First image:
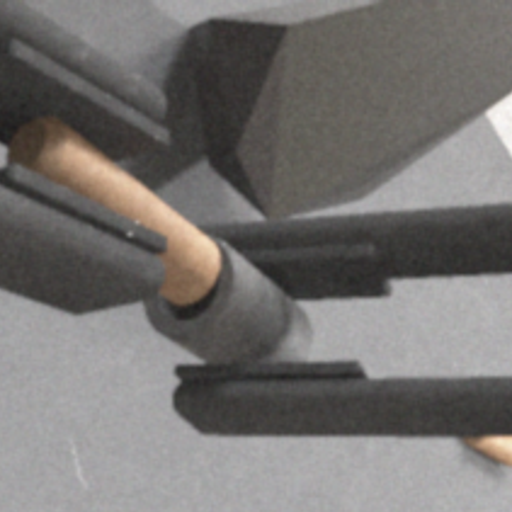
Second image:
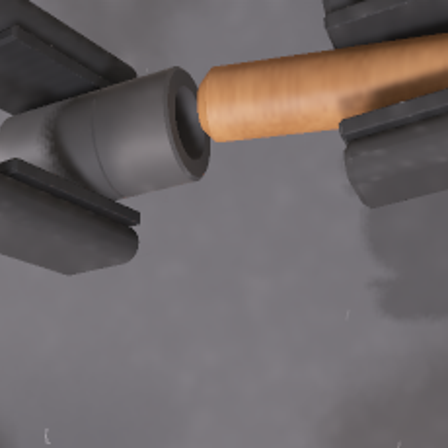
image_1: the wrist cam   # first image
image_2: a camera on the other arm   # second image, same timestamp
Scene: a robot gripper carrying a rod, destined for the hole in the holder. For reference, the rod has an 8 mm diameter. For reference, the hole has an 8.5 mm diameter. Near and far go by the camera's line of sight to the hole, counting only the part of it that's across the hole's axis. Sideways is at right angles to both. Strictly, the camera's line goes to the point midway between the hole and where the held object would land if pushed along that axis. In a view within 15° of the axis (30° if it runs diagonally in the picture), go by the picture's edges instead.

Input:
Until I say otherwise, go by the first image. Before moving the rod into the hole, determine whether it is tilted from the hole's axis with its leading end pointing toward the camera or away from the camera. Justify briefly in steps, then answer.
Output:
Leading end at (197, 276)
30 mm back along its center line: (28, 149)
If it were straight, that would be at (54, 167)
The difference has a component of 34.4 px away from the camera
At about 7.72 px/mm, that's 34.4 / 7.72 = 4.5 mm
Its rear end leans asin(4.5 / 30) = 9° that way, so its leading end points toward the camera
Answer: Toward
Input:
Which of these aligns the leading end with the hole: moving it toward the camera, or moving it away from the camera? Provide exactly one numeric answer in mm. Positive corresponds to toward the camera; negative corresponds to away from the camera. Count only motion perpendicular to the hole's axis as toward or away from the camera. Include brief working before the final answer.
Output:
The first image: leading end at (197, 276), hole at (188, 286)
The second image: leading end at (204, 106), hole at (190, 123)
Let g be the gap along the axis, d the offset away from the first image's camera, and s the offset downward in the first image
s ≈ -1.5 mm
In the first image it looks -0.2 mm out along the axis: 0.57 g + 0.82 d + 0.01 s = -0.2
In the second image it looks 1.9 mm out along the axis: 0.93 g + 0.18 d + 0.32 s = 1.9
Solving: g = 3.0 mm, d = -2.3 mm
Answer: -2.3
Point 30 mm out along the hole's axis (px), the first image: (47, 183)
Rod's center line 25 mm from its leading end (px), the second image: (434, 77)
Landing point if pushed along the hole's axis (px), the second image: (179, 113)
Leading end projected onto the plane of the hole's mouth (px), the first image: (209, 285)
